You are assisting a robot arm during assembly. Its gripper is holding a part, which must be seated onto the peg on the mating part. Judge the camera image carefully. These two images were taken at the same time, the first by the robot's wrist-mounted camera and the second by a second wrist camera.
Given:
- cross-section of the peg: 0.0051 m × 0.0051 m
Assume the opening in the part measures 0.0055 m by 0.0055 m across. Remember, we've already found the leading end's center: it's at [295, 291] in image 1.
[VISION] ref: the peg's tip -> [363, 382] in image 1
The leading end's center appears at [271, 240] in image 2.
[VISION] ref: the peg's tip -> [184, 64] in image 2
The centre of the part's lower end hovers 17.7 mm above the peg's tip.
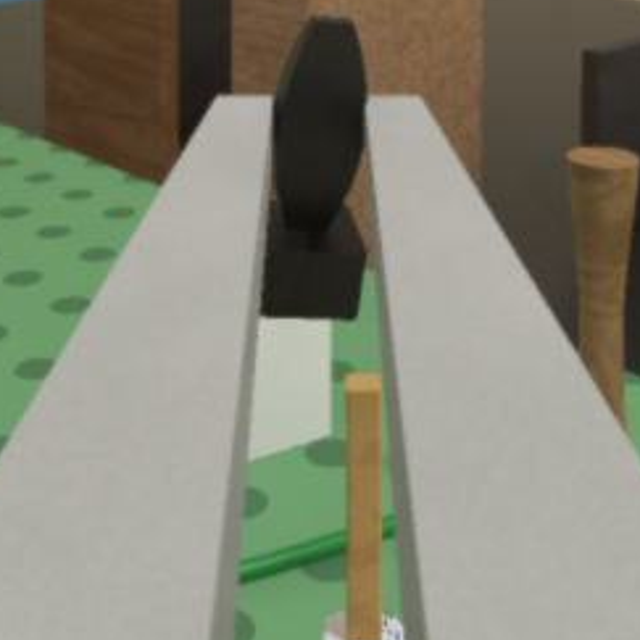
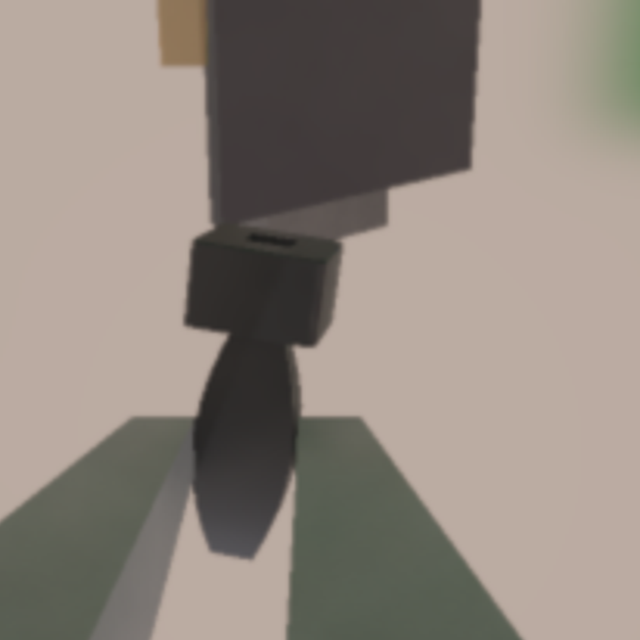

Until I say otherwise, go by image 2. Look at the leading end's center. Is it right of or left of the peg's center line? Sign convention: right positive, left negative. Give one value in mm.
+9
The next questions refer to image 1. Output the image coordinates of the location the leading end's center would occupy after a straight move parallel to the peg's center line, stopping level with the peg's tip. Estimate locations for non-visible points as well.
[295, 416]
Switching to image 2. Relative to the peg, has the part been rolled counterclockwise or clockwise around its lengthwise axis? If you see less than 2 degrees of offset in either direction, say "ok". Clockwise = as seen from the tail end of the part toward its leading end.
Counterclockwise
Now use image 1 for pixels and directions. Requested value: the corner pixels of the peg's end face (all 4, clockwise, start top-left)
[346, 374], [380, 374], [382, 391], [346, 391]
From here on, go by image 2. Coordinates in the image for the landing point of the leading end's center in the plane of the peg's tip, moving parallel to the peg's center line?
[268, 74]
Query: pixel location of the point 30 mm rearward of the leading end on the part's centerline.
[241, 486]
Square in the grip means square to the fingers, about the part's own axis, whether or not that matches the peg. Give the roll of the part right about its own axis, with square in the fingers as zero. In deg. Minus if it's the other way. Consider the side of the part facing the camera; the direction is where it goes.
-9
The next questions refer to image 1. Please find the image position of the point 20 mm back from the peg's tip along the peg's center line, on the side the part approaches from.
[364, 248]
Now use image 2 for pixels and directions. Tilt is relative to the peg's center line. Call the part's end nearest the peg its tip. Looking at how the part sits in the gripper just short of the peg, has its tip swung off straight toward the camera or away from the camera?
Its tip has swung 5° away from the camera.
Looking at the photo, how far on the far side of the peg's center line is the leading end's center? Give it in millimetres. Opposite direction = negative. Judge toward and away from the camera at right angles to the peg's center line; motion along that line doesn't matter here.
-10
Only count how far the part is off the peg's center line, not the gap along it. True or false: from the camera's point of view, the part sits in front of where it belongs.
True
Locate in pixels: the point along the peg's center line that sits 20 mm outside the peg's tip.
[192, 238]
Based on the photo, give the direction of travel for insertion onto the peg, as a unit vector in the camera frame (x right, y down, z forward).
[0.01, -0.91, -0.42]
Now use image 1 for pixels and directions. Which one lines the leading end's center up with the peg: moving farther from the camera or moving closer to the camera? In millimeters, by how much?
Farther, 9 mm
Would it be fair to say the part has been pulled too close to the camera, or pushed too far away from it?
pulled
